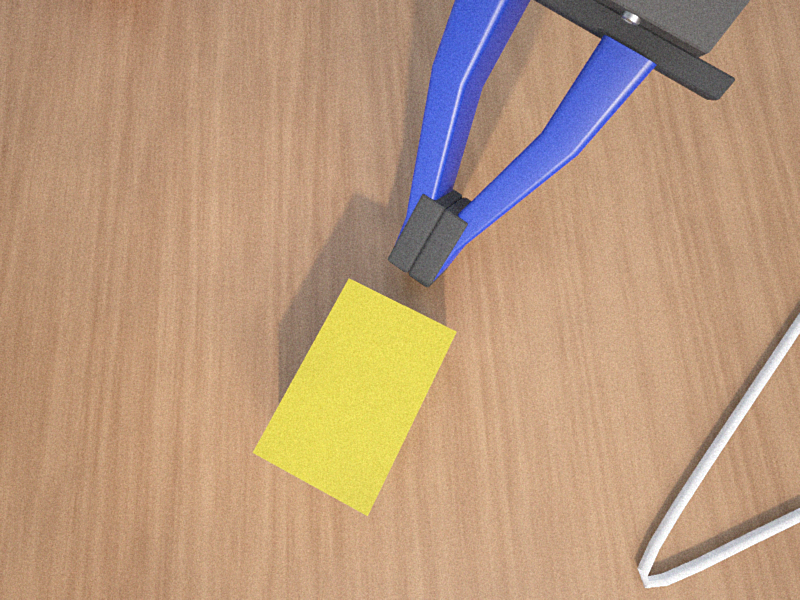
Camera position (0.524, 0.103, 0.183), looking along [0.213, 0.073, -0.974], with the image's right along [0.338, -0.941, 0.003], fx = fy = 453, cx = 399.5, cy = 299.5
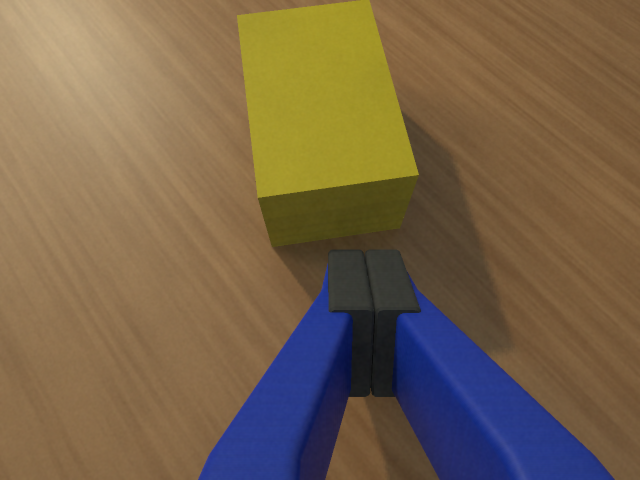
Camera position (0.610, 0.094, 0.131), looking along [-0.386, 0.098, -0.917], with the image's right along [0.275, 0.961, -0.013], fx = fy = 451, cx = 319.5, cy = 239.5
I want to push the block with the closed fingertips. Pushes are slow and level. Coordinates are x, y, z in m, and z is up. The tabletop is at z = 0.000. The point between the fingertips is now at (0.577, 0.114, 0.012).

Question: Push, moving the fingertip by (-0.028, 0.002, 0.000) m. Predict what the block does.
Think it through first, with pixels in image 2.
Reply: The push goes from (362, 288) to (340, 200).
In image 2, it goes mostly up.
The center of mass is at (320, 124). Projected to the push's height, it's at (320, 131).
The push's line passes through the center of mass.
Pushing up, through the center of mass, slides it with almost no turn.
Answer: It slides along with almost no turn.
